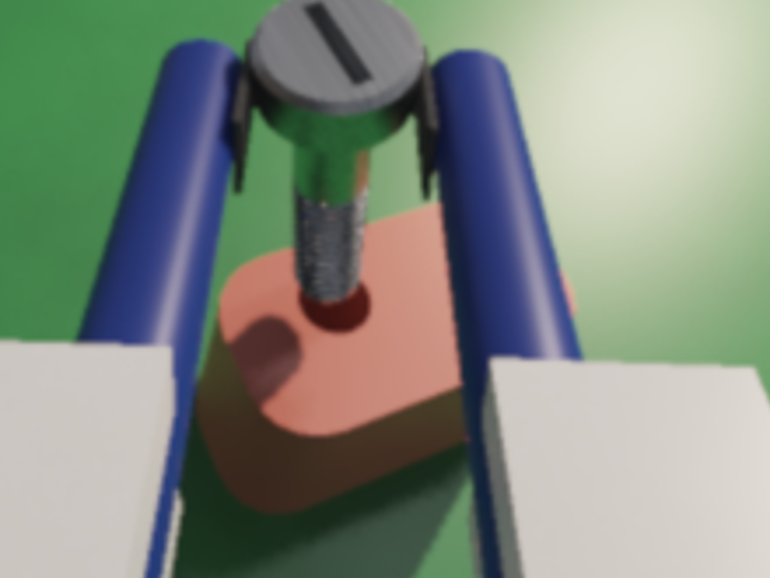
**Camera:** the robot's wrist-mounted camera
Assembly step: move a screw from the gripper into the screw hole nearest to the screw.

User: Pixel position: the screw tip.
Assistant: (326, 273)
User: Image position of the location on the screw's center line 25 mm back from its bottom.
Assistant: (330, 189)
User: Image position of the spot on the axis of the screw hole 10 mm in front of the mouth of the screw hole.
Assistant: (347, 270)
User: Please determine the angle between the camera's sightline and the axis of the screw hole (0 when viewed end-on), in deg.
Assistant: 32
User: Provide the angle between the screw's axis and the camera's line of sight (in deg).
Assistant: 31
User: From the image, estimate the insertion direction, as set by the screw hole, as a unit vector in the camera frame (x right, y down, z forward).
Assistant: [-0.20, 0.65, 0.73]
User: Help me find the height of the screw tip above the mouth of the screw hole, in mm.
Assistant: 8.5
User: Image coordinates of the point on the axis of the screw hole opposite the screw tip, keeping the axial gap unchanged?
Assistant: (345, 275)
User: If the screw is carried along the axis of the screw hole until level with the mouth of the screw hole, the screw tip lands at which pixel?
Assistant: (317, 298)
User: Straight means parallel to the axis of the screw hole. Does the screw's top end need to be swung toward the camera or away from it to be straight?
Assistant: The top end needs to be swung away from the camera.
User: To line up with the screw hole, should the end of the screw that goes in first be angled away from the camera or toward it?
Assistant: toward
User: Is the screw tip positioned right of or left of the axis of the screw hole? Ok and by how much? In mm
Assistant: 3.0 mm left
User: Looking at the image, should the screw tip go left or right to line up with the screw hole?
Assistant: right
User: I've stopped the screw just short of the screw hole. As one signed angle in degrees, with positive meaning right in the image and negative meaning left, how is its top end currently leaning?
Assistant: -10°
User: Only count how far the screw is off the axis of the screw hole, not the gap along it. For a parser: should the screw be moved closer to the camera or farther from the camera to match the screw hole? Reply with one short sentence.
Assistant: It should be moved farther from the camera.
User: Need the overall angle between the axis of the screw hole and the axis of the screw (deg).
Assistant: 10
